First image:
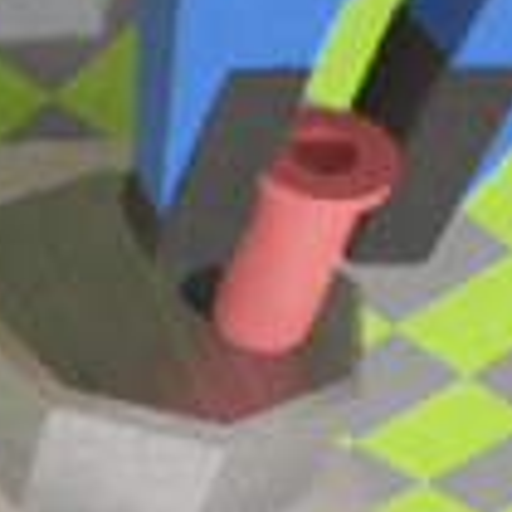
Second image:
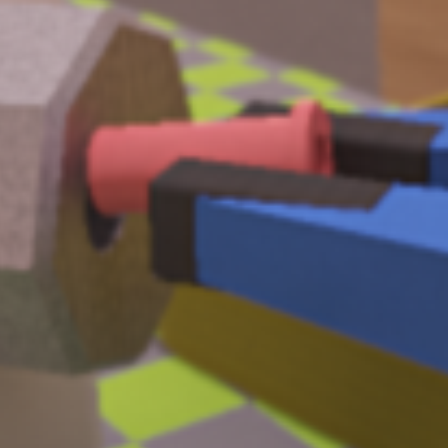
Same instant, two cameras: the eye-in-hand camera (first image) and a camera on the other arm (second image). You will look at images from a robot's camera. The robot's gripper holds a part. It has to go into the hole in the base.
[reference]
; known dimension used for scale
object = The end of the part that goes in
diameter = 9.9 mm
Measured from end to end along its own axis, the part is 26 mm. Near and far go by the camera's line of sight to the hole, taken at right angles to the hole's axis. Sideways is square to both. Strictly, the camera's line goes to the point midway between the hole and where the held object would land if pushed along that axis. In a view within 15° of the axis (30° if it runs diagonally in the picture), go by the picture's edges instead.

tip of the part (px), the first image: x=260, y=315
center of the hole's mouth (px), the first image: x=231, y=292
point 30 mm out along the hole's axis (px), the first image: x=322, y=75
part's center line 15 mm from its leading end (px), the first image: x=295, y=224
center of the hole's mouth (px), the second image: x=106, y=205
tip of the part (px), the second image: x=105, y=171
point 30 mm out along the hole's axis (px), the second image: x=353, y=228
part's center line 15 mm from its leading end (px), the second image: x=229, y=165
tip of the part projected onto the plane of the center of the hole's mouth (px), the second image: x=98, y=171
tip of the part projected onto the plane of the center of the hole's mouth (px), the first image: x=257, y=321

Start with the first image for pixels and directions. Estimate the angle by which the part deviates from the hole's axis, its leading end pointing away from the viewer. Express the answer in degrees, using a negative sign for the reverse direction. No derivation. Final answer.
+8

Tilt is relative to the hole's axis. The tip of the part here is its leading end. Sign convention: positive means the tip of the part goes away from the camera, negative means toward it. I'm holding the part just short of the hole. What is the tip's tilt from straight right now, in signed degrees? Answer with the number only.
8

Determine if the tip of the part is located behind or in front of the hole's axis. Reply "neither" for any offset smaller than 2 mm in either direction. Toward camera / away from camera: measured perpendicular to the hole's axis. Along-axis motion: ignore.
in front

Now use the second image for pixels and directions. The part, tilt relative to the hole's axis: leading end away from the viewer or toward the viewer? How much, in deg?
3 degrees toward

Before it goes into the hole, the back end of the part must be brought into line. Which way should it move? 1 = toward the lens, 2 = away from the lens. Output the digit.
1
